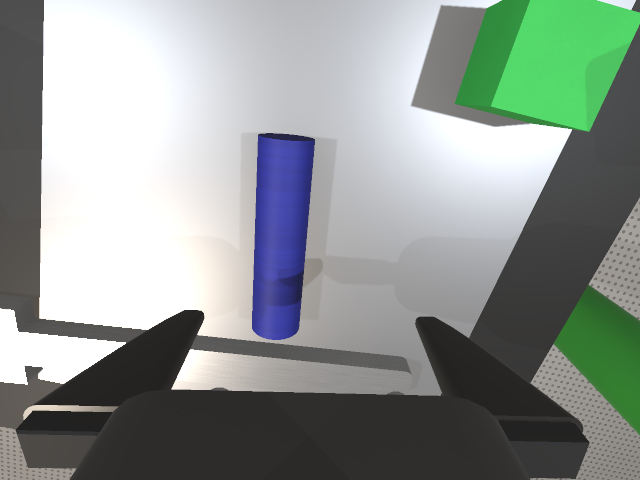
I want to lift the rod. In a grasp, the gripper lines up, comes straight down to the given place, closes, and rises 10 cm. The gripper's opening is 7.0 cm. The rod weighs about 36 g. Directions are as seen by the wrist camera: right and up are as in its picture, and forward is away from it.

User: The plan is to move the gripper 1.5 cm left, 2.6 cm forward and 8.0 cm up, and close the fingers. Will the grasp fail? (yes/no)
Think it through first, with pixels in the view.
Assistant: Open fingertips: (186, 101) and (362, 108)
Their height above the table: 1.3 cm
Way in: clear.
Between the pads: nothing. They close 0.9 cm to the side of it.
Answer: yes
